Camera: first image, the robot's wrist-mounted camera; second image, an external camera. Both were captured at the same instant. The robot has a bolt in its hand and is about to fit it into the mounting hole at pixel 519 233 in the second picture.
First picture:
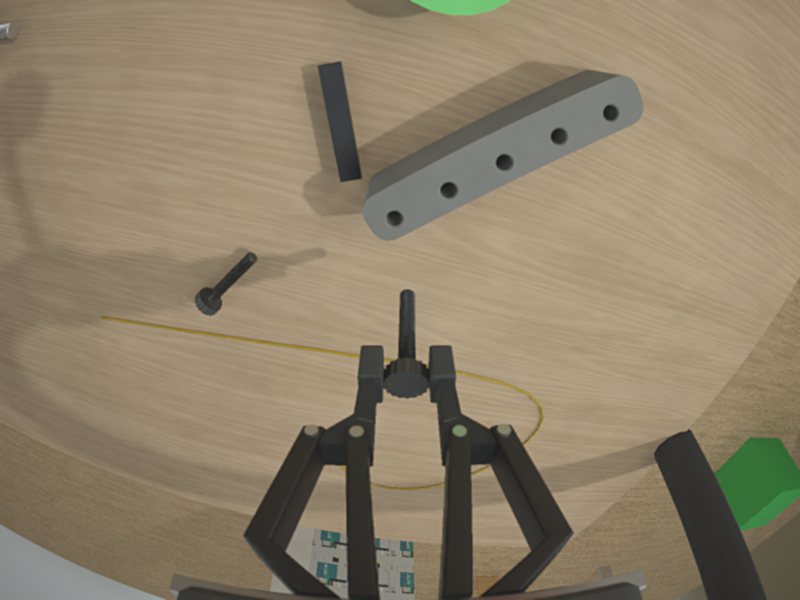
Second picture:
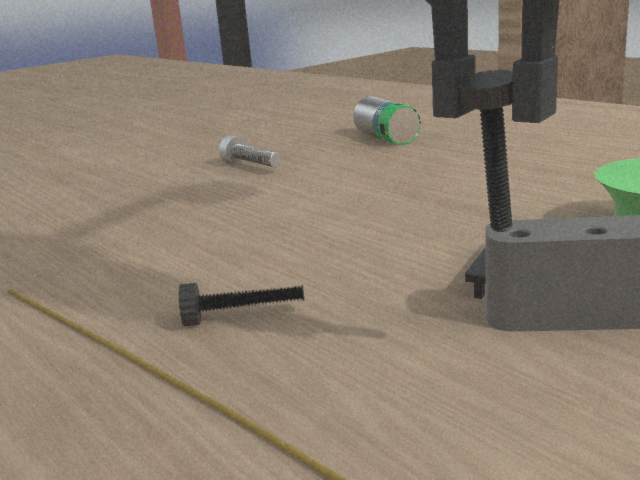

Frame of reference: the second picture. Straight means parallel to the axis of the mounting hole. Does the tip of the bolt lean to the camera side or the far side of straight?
It leans to the far side, by 8.3°.
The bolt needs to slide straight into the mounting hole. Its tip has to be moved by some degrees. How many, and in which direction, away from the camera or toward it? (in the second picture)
8.3 degrees, toward the camera.
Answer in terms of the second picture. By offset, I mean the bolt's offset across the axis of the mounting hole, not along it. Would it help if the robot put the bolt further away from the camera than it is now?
Yes
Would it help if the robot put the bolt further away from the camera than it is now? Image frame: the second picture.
Yes
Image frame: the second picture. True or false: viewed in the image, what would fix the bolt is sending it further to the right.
True
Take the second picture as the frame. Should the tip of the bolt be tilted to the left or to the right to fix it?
The tip should be tilted to the left.
